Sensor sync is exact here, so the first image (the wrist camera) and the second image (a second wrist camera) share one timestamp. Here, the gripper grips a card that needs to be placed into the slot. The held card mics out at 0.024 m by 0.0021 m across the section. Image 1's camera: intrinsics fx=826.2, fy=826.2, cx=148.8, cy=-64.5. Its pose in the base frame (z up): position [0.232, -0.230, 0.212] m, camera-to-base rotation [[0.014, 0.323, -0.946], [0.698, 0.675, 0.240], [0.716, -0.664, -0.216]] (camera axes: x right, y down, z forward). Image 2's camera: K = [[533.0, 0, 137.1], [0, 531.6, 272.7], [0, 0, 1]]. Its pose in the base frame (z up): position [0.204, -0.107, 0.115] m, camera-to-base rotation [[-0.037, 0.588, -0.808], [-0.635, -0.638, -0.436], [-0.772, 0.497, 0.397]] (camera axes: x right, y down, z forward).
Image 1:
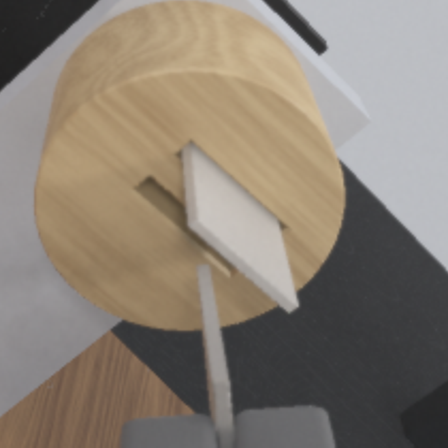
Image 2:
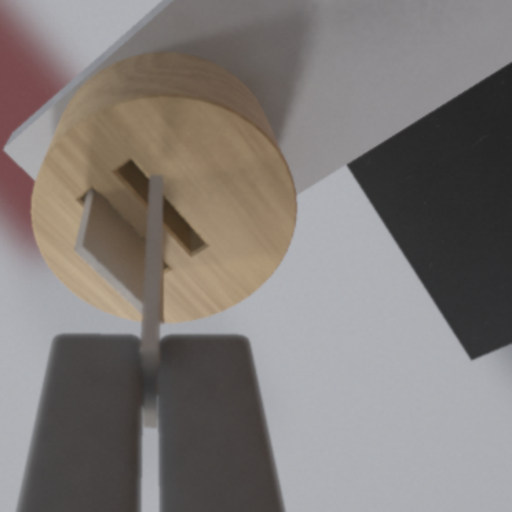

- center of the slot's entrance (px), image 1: (191, 227)
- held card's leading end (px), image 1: (209, 334)
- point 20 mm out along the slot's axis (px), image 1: (198, 307)
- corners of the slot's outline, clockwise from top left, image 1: (133, 191), (149, 177), (246, 261), (230, 274)
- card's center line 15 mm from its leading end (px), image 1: (217, 389)
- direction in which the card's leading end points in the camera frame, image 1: [-0.01, -0.06, 1.00]
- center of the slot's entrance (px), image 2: (163, 209)
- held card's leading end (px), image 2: (156, 226)
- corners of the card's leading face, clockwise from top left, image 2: (150, 174), (163, 174), (161, 269), (150, 269)
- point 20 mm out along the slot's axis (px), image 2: (163, 264)
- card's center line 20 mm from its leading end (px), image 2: (152, 321)
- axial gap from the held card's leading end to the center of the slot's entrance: 18.5 mm
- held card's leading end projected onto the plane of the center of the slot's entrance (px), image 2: (156, 179)
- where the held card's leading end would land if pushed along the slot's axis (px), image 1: (201, 257)

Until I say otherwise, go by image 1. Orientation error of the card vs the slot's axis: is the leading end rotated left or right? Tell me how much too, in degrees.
left, 1°

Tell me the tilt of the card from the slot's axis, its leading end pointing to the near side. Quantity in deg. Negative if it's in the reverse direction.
-15

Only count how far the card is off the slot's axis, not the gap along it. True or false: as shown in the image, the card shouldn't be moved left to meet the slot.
False

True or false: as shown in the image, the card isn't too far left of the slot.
True

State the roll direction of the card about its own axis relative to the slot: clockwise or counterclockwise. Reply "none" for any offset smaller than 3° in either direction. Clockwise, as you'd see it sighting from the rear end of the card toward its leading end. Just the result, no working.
clockwise

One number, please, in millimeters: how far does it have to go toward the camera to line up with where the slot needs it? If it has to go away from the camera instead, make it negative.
+7.1 mm

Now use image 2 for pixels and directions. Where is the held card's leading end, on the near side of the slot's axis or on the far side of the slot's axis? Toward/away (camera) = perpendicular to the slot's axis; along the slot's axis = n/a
near side
